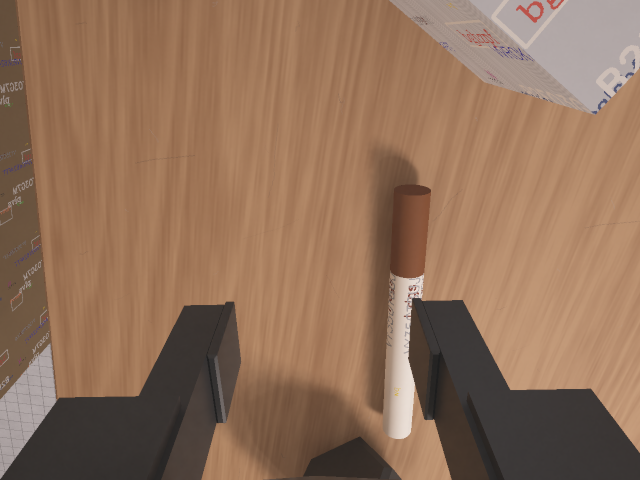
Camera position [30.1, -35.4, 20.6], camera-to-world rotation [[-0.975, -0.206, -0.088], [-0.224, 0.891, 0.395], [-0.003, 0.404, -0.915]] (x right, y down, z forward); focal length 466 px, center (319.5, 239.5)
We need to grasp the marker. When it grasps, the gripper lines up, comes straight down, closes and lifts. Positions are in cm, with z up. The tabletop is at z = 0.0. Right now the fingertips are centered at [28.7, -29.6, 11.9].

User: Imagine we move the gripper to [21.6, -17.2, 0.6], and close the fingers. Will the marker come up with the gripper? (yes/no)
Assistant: yes

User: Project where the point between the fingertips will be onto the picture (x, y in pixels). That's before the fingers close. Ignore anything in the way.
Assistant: [394, 416]

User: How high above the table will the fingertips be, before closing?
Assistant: 0.6 cm
